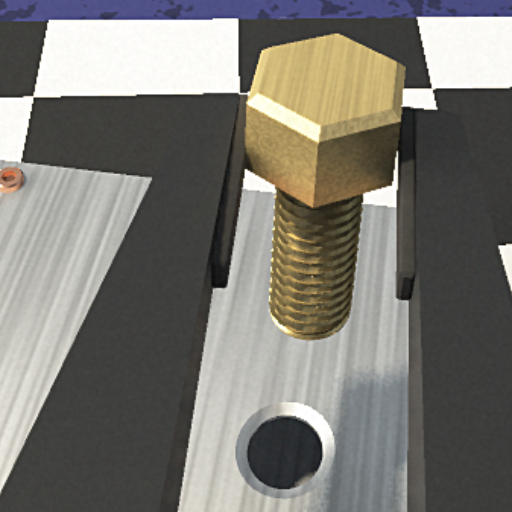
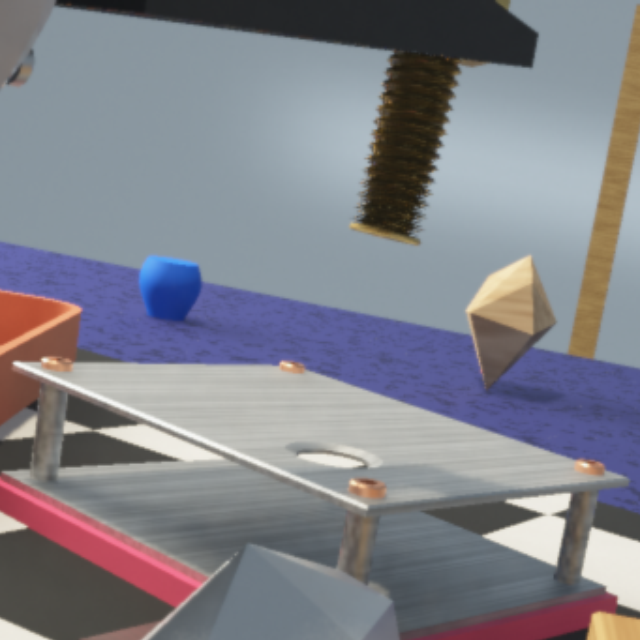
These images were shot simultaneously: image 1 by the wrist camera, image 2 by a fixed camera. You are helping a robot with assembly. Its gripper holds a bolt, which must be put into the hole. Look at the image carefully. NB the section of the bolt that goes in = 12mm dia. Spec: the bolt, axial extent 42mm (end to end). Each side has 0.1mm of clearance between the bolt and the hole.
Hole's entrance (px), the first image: x=285, y=448
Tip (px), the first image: x=310, y=308
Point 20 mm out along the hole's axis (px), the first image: x=290, y=377
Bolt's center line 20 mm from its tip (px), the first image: x=318, y=205
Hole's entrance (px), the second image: x=334, y=454
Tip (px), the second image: x=384, y=237
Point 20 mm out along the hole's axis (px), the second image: x=354, y=334
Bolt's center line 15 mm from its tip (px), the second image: x=406, y=143
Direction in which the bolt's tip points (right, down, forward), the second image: [-0.24, 0.96, 0.11]
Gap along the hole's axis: 36.0 mm
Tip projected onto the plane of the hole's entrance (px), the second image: x=347, y=457
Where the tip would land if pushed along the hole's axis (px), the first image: x=298, y=442
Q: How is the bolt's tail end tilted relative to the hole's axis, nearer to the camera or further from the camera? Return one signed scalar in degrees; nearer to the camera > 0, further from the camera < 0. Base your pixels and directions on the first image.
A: -6
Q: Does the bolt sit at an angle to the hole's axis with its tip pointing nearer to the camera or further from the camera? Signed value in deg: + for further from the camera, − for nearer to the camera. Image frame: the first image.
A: -6
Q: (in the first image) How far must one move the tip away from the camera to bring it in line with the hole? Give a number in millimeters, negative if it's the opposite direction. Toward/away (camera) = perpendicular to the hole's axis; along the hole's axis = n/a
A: -1.0
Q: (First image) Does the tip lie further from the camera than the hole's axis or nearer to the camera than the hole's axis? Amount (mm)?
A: 1.0 mm further
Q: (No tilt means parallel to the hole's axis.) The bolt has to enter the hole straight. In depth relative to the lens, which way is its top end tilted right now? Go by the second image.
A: Away from the lens
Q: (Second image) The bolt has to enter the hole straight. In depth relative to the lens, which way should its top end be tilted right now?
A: Toward the lens
